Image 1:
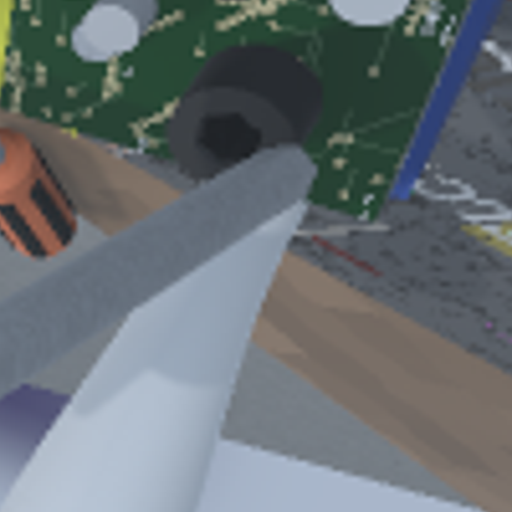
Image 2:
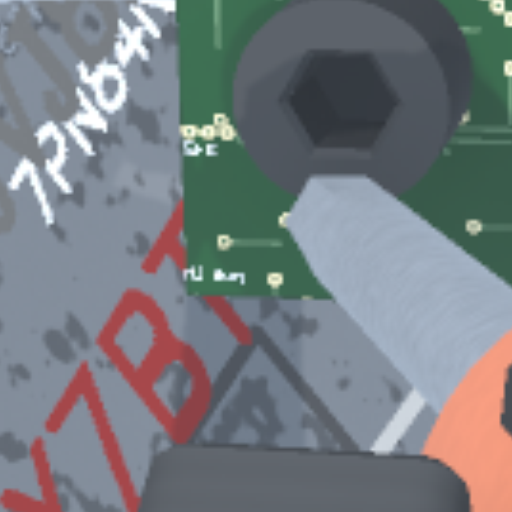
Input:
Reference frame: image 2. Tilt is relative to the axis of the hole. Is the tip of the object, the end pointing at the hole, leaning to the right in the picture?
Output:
No
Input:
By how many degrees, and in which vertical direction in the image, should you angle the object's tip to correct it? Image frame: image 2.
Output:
8° up
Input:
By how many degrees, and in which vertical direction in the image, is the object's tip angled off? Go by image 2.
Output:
8° down
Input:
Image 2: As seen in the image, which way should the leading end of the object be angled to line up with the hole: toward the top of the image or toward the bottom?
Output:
top
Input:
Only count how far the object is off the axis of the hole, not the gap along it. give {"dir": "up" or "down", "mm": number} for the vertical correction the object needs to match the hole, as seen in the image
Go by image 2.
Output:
{"dir": "up", "mm": 6.5}
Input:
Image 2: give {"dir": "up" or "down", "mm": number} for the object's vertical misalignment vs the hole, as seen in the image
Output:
{"dir": "down", "mm": 6.5}
